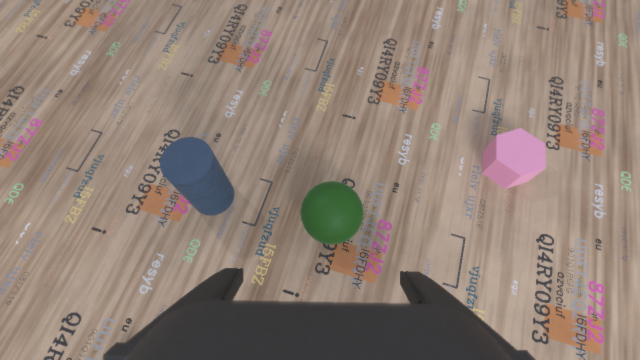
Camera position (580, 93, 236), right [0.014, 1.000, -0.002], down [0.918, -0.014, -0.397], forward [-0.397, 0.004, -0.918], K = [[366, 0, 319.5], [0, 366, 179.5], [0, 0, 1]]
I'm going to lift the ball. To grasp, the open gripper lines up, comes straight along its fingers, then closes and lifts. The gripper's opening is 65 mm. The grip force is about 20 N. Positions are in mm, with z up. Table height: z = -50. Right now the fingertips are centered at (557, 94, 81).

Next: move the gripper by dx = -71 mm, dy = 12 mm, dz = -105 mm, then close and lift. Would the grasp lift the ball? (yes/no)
yes
